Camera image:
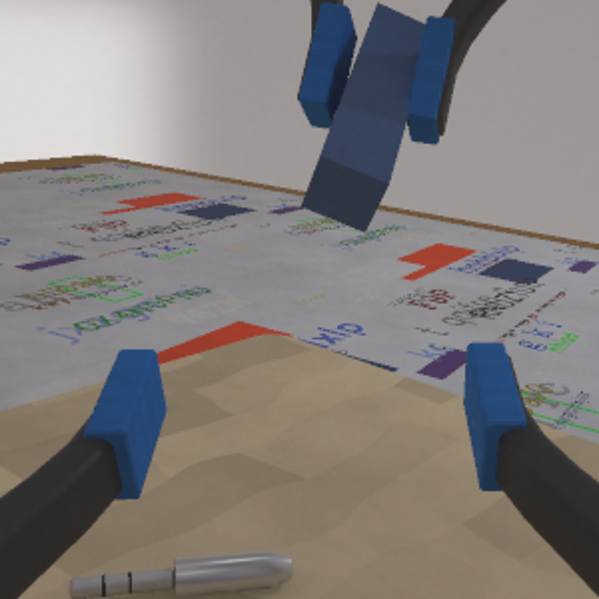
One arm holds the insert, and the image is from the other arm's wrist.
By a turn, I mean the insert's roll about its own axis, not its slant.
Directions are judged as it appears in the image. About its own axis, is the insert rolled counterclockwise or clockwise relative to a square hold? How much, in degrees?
clockwise, 20°
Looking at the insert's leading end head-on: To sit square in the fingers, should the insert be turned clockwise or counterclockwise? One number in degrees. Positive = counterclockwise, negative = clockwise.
20
